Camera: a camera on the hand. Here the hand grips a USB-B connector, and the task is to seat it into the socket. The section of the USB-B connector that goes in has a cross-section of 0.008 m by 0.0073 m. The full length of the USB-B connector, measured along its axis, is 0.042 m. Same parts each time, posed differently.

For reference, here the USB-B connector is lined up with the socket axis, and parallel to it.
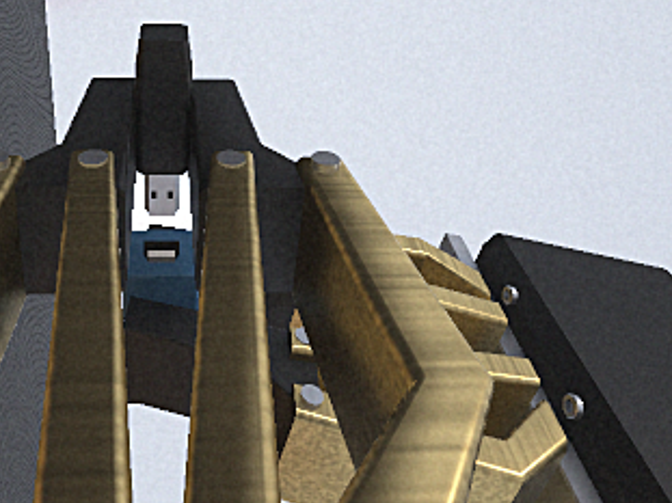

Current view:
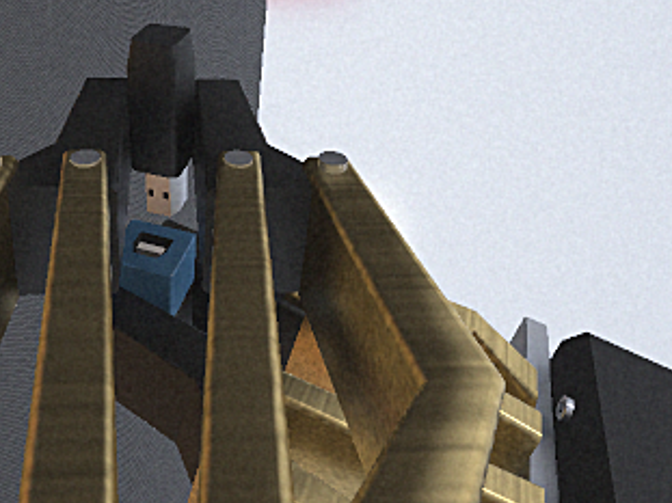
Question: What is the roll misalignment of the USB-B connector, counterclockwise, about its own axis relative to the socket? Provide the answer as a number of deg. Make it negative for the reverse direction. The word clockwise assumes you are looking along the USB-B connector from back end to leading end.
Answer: +1

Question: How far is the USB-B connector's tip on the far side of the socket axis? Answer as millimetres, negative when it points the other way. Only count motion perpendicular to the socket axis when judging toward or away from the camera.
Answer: +0.6

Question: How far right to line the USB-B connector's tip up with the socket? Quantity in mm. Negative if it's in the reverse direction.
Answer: -3.0

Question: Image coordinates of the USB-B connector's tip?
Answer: [164, 205]

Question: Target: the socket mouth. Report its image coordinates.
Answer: [151, 245]

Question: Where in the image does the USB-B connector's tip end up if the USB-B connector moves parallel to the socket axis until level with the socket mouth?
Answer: [163, 243]

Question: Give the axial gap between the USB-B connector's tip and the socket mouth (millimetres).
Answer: 10.5 mm

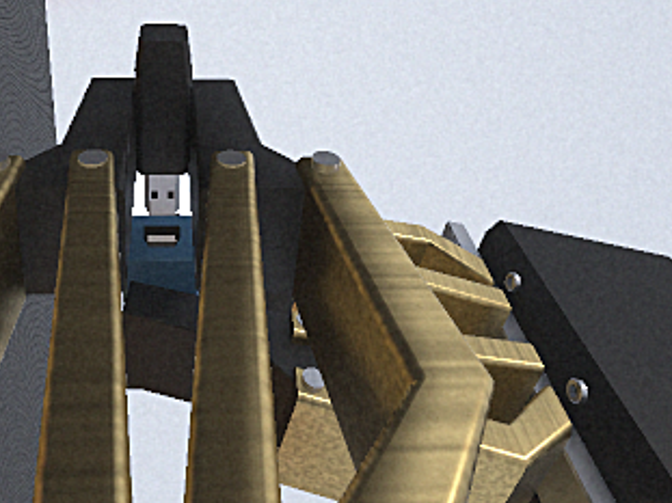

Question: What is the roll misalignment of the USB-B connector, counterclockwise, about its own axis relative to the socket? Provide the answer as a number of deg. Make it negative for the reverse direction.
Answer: 0

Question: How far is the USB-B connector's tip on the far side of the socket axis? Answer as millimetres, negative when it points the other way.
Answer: -0.1

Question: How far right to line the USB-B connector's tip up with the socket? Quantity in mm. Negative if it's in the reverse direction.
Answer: 0.0

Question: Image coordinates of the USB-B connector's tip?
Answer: [162, 206]

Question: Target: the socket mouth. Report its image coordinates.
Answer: [161, 235]

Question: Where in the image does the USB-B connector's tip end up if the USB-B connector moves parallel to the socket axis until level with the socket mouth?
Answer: [162, 236]

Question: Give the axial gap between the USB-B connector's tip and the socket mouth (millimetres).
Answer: 8.4 mm

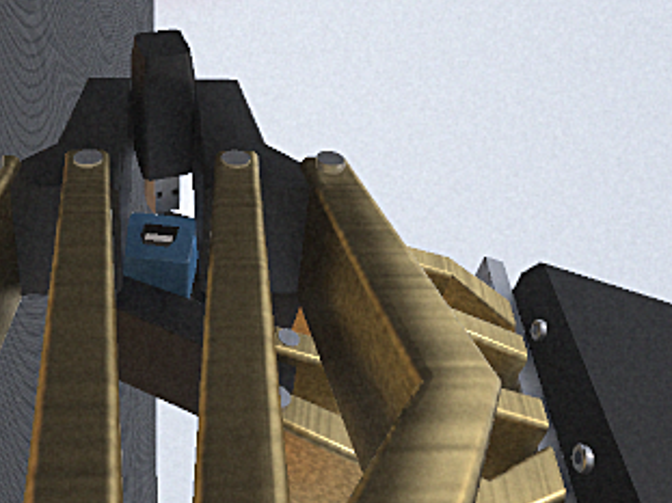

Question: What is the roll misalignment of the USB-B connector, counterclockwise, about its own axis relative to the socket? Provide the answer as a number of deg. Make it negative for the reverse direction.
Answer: +24

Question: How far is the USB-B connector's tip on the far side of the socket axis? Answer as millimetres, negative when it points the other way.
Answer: +0.6

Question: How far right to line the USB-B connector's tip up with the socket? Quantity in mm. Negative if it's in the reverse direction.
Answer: -1.1

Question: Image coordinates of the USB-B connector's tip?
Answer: [163, 201]

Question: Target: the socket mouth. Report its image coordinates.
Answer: [158, 235]

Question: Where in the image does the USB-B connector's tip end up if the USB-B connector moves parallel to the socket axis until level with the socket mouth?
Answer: [163, 233]

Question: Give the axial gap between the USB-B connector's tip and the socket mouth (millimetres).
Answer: 9.1 mm

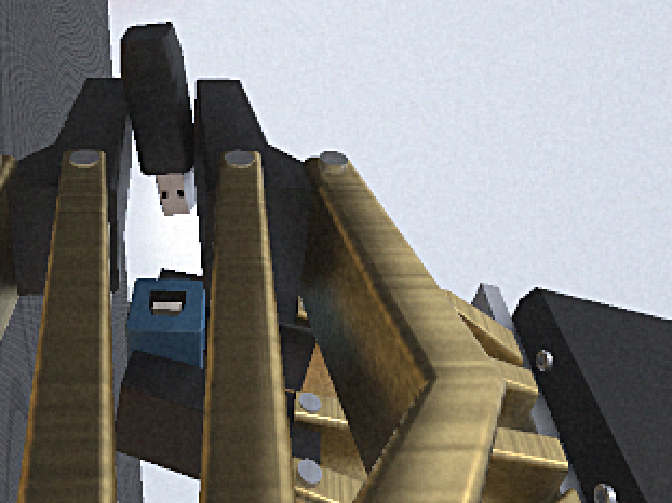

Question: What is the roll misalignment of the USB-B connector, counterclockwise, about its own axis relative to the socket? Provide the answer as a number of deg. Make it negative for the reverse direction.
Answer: -3

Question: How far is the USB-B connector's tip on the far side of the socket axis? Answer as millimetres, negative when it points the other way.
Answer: +6.1

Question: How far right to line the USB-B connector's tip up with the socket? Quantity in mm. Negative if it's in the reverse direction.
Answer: -3.1

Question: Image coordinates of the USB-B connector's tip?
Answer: [178, 206]

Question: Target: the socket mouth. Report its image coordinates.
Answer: [166, 302]

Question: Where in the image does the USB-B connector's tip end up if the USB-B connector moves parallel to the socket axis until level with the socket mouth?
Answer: [179, 283]

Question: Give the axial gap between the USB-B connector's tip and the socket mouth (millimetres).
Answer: 22.4 mm

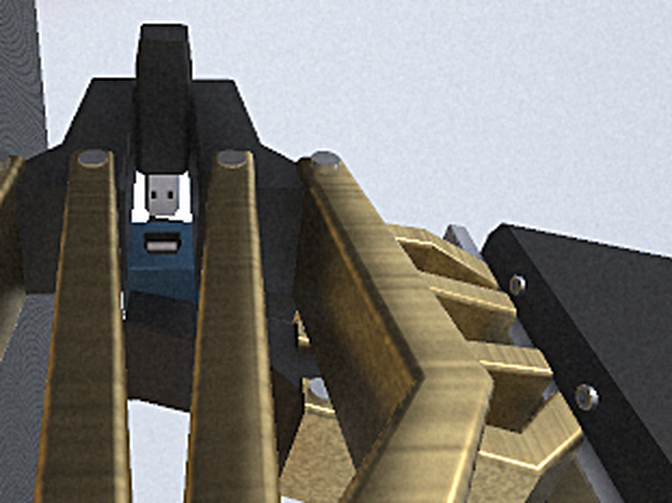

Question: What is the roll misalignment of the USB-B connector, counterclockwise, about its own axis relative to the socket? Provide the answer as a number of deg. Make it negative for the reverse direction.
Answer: -1

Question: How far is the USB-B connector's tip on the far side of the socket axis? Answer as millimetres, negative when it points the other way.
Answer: +3.0

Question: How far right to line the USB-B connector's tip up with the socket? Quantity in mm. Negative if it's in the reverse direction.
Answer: +0.2

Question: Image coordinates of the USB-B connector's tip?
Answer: [162, 206]

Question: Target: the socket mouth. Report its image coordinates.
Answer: [162, 243]

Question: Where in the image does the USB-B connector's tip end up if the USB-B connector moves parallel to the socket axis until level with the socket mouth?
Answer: [161, 234]

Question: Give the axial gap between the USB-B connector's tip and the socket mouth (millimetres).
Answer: 7.8 mm

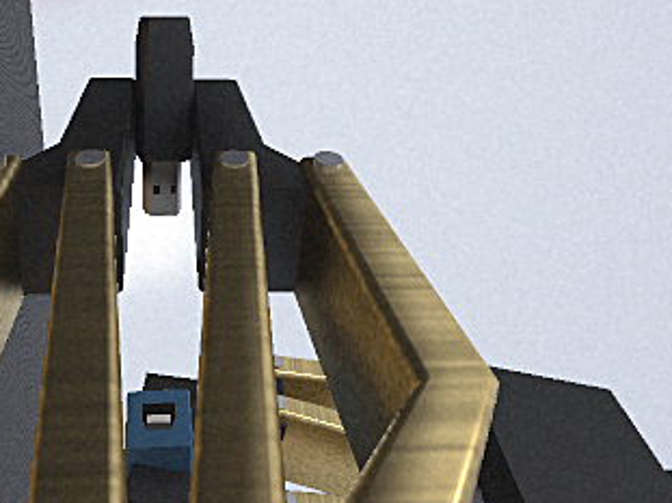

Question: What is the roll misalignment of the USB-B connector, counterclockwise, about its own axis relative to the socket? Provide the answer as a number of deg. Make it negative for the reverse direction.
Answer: +7

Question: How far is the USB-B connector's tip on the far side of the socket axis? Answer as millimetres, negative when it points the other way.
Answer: -3.0

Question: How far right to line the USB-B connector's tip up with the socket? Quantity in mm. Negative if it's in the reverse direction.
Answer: -0.2

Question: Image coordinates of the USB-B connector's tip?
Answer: [162, 211]

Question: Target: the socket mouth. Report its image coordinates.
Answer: [158, 416]

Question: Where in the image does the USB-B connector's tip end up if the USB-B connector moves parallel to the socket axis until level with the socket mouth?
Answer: [159, 426]

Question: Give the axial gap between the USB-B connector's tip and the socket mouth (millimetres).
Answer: 67.1 mm
